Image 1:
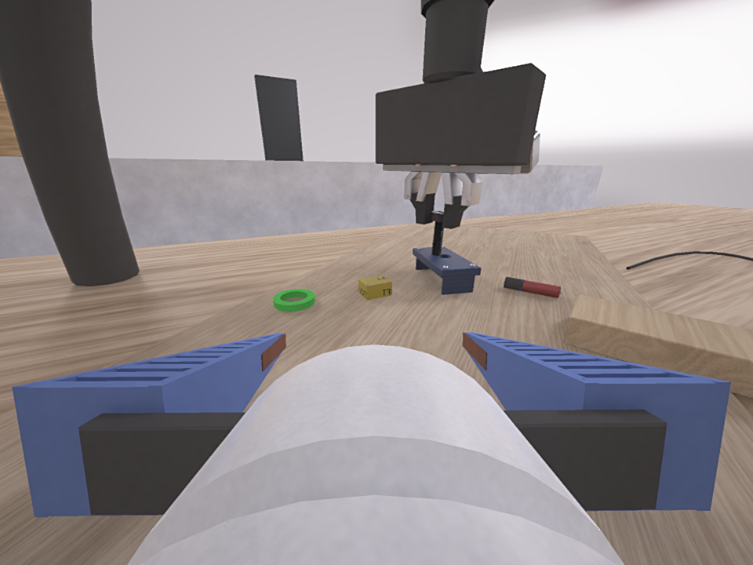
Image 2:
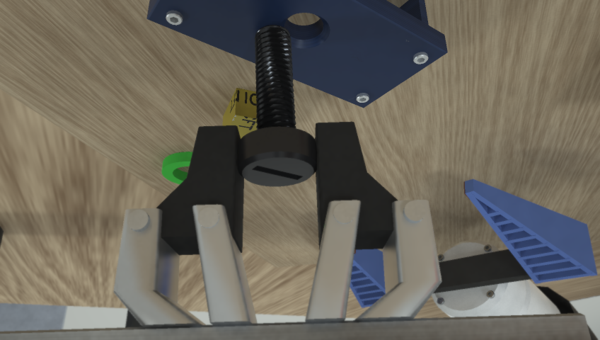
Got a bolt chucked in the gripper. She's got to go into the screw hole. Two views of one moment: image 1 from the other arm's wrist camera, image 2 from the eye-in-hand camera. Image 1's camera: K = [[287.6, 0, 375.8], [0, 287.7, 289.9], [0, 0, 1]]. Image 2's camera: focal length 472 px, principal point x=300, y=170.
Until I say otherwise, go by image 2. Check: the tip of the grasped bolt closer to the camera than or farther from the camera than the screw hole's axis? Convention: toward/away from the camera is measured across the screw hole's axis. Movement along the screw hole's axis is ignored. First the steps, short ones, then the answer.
Image 2: tip at x=272, y=36, screw hole at x=304, y=31
Image 1: tip at x=436, y=254, screw hole at x=444, y=256
Let g be the gap along the axis, d the offset away from image 2's camera, and s the offset to the right in image 2
s ≈ -8.5 mm
In image 2 it looks 1.0 mm out along the axis: 0.75 g + 0.66 d + 0.03 s = 1.0
In image 1 it looks 1.1 mm out along the axis: 0.96 g - 0.23 d - 0.13 s = 1.1
Solving: g = 0.4 mm, d = 1.5 mm
Final answer: Farther

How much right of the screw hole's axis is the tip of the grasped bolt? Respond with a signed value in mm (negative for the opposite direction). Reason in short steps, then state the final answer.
Tip at x=272, y=36, screw hole at x=304, y=31
Gap along the axis ≈ 0.3 mm
Pushed straight in, it lands at x=272, y=35
Its miss has a component of 31.2 px left
Scale that way ≈ 3.69 px/mm
Offset = 31.2 / 3.69 = 8.5 mm
Final answer: -8.5

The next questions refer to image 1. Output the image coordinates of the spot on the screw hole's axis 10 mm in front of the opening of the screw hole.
x=445, y=246

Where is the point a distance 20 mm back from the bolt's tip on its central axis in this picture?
x=438, y=234

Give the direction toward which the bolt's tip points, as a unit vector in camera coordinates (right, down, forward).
[-0.02, 0.91, 0.42]

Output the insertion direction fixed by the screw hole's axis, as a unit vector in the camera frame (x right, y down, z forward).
[0.00, 0.92, 0.38]

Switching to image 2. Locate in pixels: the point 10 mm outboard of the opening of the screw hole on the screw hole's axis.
x=304, y=61

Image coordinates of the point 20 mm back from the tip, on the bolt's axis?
x=275, y=98

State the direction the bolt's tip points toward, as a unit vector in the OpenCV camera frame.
[-0.05, -0.91, 0.41]

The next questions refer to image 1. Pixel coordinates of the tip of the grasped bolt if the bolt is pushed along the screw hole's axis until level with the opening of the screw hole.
x=436, y=254

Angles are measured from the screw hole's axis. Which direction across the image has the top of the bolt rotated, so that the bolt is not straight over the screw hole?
Right

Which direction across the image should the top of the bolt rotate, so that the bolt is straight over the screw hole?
Left
